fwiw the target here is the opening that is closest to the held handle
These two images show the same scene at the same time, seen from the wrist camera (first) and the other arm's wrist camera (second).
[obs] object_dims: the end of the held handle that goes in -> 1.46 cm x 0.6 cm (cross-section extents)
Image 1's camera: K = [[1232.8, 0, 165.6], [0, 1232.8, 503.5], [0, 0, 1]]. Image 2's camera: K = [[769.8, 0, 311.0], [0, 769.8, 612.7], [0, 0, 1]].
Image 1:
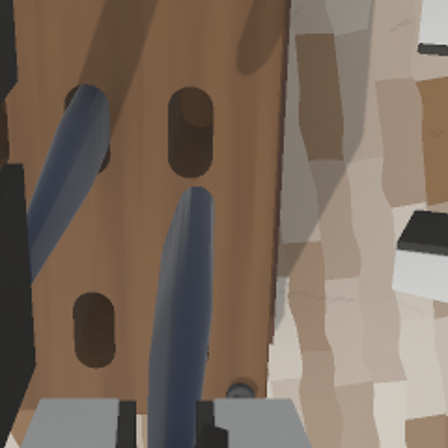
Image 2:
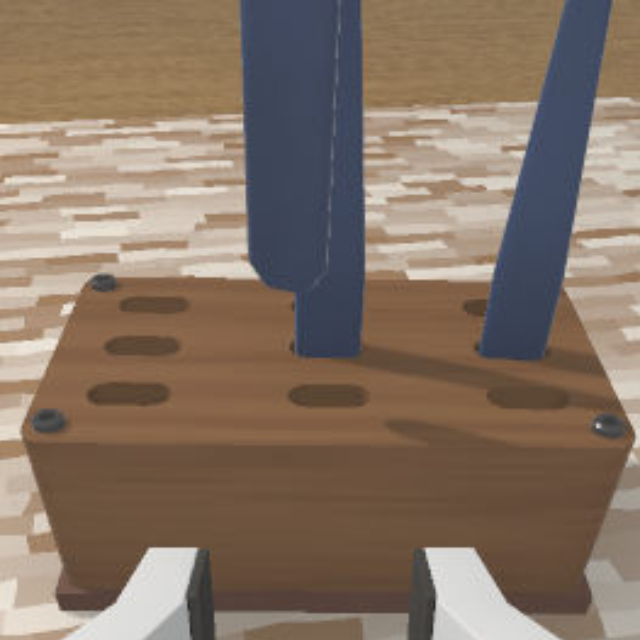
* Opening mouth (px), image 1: [190, 133]
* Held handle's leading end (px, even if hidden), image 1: [188, 219]
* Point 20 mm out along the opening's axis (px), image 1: [182, 166]
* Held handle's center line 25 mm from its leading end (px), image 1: [184, 271]
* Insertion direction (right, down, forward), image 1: [0.08, -0.54, 0.84]
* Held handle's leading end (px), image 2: [287, 286]
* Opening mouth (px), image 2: [329, 395]
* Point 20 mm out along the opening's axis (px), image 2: [332, 300]
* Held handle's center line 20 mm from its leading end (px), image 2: [288, 165]
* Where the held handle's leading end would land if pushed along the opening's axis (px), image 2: [288, 399]
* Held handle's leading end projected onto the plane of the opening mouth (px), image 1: [196, 177]

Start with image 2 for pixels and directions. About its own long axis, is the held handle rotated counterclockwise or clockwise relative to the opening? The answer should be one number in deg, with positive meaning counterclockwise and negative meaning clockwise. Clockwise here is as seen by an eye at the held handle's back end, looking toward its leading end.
-19

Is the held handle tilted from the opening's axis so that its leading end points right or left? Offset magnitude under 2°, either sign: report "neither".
neither

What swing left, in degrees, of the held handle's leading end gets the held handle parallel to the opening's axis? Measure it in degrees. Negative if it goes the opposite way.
-1

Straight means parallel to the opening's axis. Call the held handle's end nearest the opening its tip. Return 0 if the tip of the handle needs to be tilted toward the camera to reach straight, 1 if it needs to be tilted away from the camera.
0

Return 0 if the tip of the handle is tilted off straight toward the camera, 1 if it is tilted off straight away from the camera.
1

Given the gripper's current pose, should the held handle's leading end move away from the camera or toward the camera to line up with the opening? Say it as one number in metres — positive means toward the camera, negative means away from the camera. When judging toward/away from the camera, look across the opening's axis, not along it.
-0.0013

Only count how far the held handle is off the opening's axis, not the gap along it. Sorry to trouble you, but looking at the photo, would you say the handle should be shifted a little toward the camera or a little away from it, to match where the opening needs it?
away

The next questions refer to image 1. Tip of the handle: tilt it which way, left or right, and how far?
2° to the right

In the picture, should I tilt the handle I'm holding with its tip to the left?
No
